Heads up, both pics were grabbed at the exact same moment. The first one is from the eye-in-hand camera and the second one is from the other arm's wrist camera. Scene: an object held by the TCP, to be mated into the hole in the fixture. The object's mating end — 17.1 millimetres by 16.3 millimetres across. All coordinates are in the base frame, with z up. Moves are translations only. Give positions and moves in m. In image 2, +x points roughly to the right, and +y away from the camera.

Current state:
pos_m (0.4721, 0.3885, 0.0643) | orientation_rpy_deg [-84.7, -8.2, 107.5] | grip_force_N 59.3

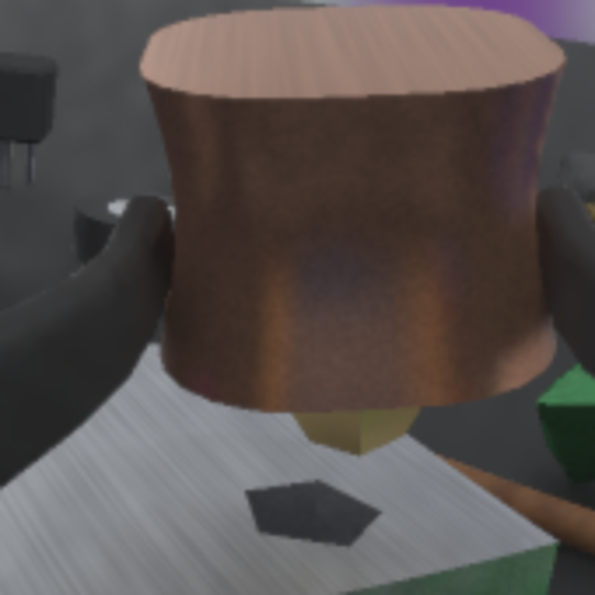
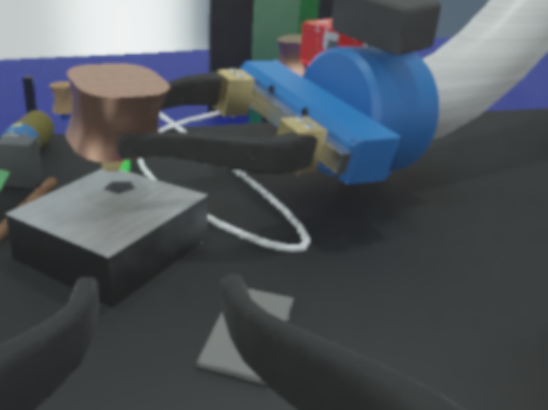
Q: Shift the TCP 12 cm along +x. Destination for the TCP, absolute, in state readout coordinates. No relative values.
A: (0.5921, 0.3885, 0.0643)

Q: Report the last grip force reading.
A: 59.3 N
